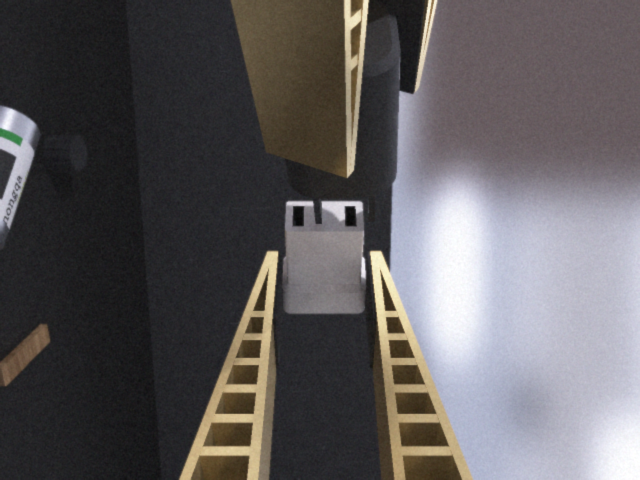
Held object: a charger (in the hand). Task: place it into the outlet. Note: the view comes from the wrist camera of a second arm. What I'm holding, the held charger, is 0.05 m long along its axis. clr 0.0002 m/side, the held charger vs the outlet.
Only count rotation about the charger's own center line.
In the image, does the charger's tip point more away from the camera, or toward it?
Away
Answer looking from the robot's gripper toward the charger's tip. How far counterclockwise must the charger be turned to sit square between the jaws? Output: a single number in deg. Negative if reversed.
-26.9
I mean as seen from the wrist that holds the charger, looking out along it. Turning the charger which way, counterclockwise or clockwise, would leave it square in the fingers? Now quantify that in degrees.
Clockwise, 26.9 degrees
